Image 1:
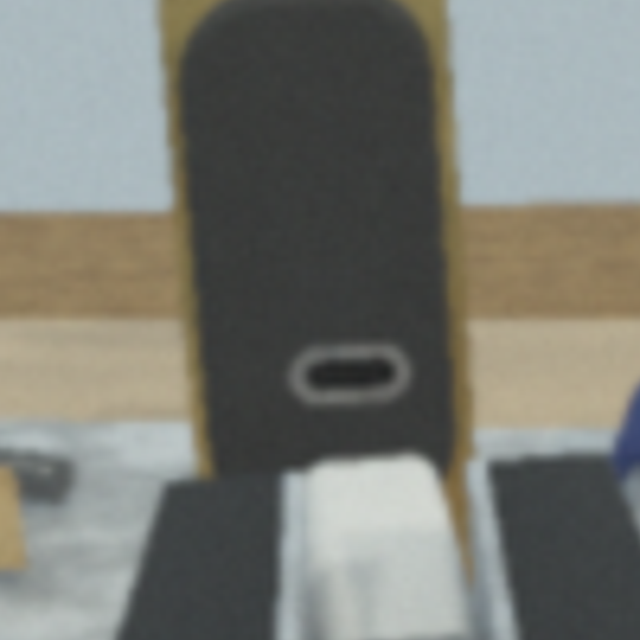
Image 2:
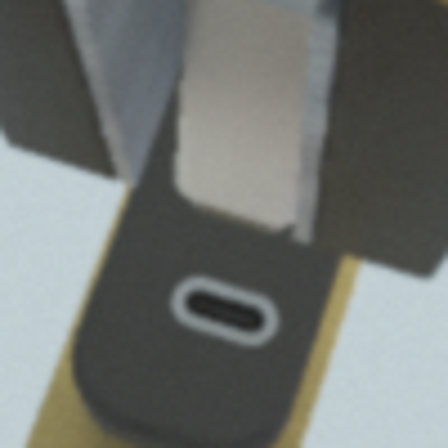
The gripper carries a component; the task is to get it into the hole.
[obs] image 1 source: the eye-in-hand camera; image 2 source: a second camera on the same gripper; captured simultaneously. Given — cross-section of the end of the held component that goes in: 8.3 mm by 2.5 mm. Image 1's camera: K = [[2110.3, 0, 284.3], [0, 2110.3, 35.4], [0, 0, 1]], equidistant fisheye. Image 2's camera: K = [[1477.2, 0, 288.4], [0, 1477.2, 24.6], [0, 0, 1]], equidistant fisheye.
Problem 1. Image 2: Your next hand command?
Tilt the component's back end 3° left, pivoting on its tip. Move the component 1.0 mm left. Then guide it straight in.
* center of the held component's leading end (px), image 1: (364, 470)
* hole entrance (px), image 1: (350, 374)
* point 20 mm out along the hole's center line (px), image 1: (351, 433)
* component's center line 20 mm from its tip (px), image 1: (380, 553)
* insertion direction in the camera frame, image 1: [0.03, -0.10, 0.99]
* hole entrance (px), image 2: (224, 311)
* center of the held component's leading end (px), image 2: (238, 209)
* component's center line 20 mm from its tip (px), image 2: (254, 119)
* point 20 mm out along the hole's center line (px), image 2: (225, 249)
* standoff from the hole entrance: 31.2 mm
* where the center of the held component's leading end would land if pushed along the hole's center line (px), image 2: (234, 313)
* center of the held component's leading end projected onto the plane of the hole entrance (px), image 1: (360, 372)
